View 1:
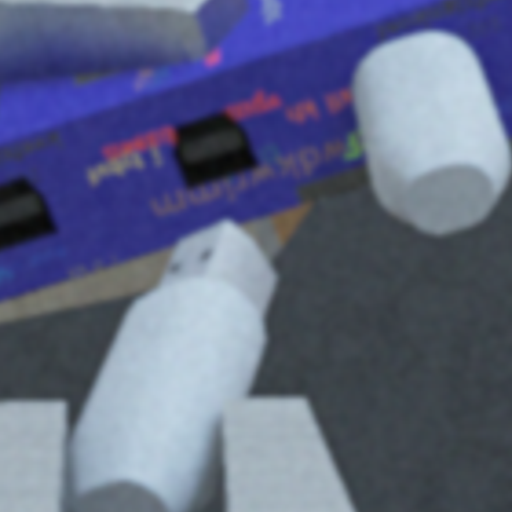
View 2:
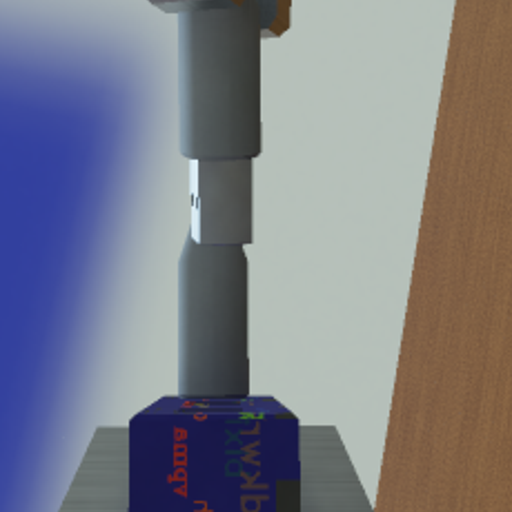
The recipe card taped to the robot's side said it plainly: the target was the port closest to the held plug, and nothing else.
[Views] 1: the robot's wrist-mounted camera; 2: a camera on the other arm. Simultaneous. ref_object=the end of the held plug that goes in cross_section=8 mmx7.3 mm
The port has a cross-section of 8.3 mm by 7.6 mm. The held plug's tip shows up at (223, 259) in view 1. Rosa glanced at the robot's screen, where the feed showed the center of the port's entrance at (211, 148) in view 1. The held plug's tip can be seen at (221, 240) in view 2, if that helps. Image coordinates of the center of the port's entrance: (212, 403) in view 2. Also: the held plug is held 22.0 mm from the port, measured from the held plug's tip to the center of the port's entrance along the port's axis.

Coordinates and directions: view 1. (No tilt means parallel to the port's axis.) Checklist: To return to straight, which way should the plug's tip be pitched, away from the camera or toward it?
The tip should be pitched 4° away from the camera.
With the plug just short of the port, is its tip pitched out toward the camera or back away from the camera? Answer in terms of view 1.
Out toward the camera
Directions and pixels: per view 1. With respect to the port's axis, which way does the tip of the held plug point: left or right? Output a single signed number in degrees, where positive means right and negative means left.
+15
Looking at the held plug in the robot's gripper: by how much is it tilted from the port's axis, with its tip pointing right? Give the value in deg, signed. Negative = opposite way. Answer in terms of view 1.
+15
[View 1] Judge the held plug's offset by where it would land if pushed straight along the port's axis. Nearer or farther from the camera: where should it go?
nearer
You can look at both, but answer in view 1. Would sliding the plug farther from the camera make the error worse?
Yes
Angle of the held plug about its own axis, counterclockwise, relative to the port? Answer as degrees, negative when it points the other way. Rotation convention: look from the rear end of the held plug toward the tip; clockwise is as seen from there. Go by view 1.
+12
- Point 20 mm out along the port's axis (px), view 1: (218, 238)
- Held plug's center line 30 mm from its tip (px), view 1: (147, 452)
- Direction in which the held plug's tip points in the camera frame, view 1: [0.23, -0.34, 0.91]
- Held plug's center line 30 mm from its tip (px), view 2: (218, 26)
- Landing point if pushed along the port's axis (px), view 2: (221, 403)
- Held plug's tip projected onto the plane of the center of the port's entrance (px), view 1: (215, 159)
